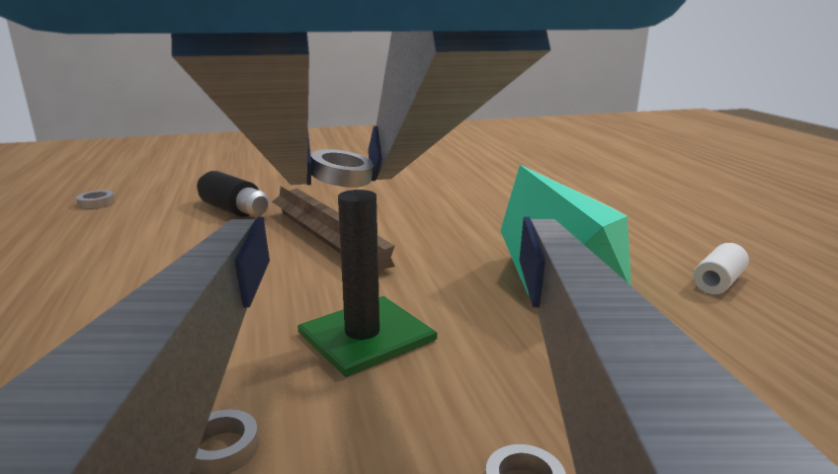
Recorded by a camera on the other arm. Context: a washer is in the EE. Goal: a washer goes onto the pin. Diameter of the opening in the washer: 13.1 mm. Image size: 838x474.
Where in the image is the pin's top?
(357, 195)
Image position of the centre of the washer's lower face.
(340, 176)
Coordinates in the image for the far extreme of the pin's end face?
(356, 189)
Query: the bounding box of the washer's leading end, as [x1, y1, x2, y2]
[309, 165, 371, 187]
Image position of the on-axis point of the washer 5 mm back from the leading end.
(342, 160)
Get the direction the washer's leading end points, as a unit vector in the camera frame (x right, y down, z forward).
[-0.19, 0.90, 0.39]
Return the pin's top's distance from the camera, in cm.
18.8 cm
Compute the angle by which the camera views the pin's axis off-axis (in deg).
72 degrees
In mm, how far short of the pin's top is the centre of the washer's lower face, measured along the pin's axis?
6.7 mm
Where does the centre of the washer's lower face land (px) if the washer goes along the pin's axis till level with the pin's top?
(341, 196)
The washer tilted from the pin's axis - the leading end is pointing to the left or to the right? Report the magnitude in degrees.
left, 11 degrees
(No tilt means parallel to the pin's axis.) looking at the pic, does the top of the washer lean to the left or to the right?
right
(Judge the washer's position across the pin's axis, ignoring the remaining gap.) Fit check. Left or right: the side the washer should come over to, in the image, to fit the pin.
Right
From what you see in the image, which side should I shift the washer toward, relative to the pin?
The right
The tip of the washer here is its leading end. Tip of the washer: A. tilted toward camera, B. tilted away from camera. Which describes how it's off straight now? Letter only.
B
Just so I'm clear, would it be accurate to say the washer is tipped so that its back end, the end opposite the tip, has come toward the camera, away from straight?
Yes
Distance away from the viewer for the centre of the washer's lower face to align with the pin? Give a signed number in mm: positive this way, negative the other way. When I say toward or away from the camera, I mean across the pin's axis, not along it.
0.7
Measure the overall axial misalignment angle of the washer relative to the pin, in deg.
11 degrees
